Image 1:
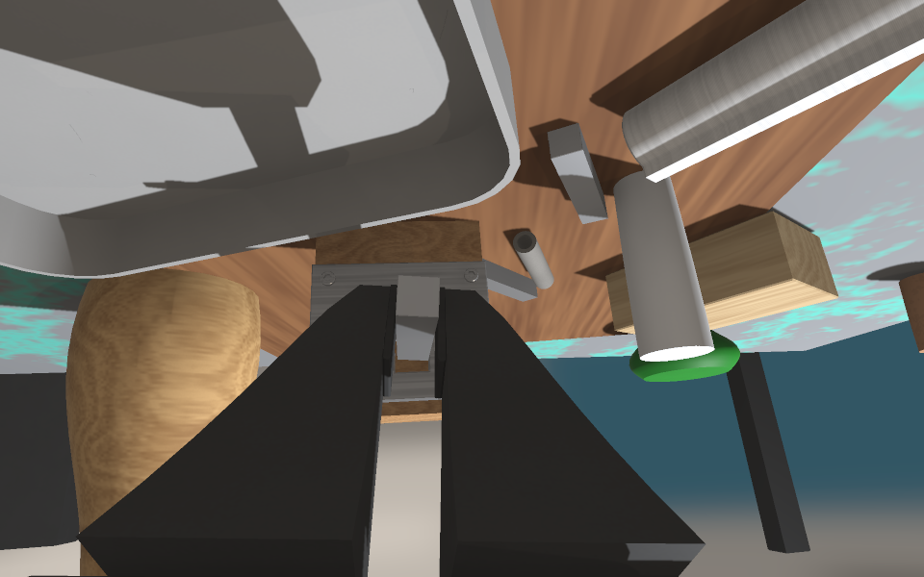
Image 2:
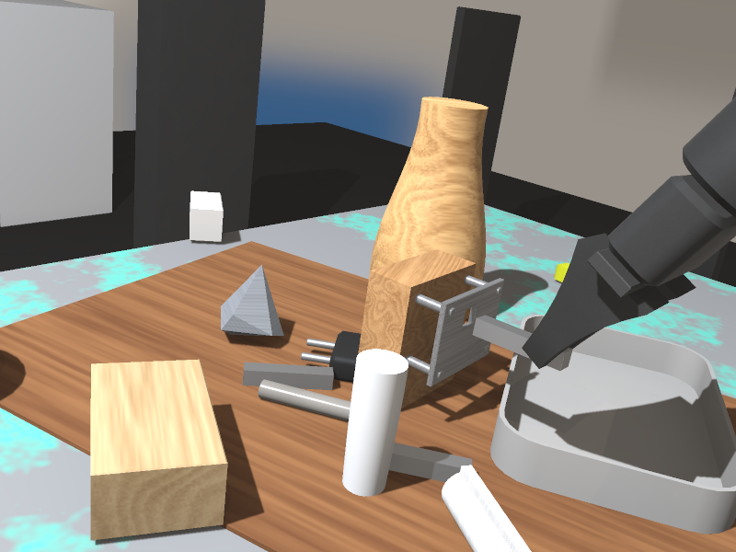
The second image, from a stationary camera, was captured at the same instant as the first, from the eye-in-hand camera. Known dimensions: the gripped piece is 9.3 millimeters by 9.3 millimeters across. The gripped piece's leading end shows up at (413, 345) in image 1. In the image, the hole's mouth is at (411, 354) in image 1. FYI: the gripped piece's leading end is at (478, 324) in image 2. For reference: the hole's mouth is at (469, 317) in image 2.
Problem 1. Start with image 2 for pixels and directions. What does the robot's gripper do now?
Twist the gripped piece 5° anticlockwise, as seen from its back end. Shift the gripped piece 1.7 mm toward the top of the picture. Then push it straight in.

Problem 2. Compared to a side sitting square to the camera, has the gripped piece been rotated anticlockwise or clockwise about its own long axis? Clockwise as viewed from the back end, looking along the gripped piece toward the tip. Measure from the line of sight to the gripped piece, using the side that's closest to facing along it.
anticlockwise

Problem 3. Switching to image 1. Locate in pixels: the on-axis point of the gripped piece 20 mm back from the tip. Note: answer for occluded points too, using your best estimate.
(415, 328)

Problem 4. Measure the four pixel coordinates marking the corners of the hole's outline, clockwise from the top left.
(394, 339), (427, 337), (429, 370), (395, 372)

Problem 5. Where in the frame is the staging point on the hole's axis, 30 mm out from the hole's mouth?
(412, 330)

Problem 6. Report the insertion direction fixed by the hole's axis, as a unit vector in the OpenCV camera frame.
[-0.10, 0.34, 0.94]

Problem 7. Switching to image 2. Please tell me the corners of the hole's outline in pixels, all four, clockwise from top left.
(465, 310), (476, 305), (472, 324), (462, 329)

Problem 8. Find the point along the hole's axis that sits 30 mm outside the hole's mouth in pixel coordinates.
(520, 338)

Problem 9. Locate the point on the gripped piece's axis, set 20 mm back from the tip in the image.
(513, 338)

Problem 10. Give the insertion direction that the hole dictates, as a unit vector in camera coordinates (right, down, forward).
[-0.77, -0.32, 0.55]

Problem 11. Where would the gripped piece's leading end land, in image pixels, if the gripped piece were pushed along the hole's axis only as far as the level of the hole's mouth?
(468, 320)

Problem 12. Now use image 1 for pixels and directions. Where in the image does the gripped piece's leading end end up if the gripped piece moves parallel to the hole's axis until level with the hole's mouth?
(413, 349)

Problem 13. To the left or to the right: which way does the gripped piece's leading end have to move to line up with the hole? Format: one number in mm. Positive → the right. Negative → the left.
-0.5
